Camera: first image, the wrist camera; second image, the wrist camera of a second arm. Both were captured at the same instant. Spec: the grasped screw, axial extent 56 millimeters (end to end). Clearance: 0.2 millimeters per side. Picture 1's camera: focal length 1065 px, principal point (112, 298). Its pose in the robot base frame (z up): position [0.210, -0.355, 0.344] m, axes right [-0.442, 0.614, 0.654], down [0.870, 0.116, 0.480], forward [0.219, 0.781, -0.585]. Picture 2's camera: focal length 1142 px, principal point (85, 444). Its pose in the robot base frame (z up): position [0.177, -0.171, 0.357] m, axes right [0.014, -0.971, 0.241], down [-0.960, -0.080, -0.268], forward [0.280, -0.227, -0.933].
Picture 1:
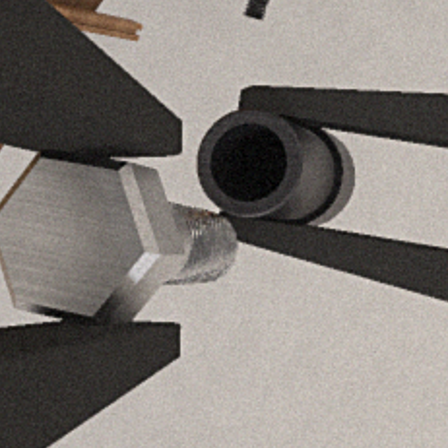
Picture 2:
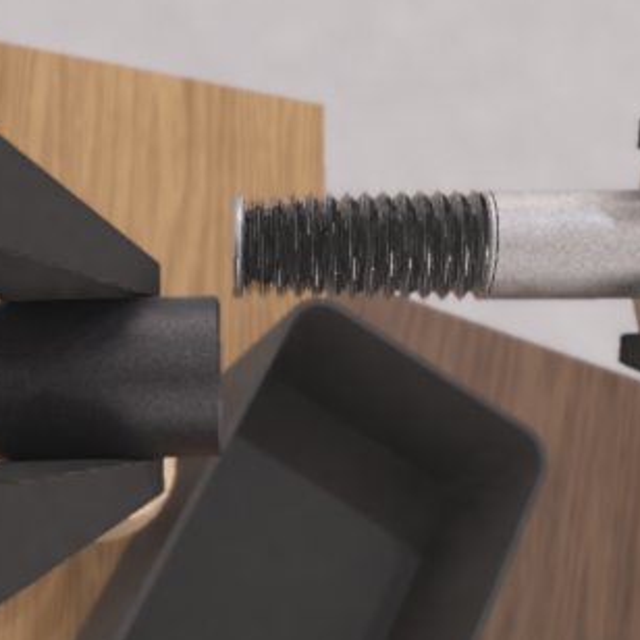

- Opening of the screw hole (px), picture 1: (248, 162)
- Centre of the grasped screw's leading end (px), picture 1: (203, 246)
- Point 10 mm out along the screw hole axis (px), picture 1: (233, 158)
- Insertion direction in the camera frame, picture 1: [0.35, -0.06, 0.94]
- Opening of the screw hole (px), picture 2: (220, 376)
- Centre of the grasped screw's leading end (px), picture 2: (233, 246)
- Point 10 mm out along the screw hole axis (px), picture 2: (315, 373)
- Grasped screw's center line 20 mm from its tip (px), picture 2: (419, 245)
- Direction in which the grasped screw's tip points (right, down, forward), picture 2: [-0.99, -0.01, 0.10]
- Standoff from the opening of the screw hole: 0.16 cm
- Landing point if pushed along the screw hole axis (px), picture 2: (218, 247)
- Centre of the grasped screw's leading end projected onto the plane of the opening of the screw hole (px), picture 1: (205, 246)

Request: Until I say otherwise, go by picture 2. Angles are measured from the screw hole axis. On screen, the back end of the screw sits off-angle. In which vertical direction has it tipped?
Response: Down

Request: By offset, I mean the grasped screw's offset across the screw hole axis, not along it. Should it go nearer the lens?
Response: Yes

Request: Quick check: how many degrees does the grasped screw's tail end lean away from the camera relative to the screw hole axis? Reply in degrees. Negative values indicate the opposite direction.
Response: 0
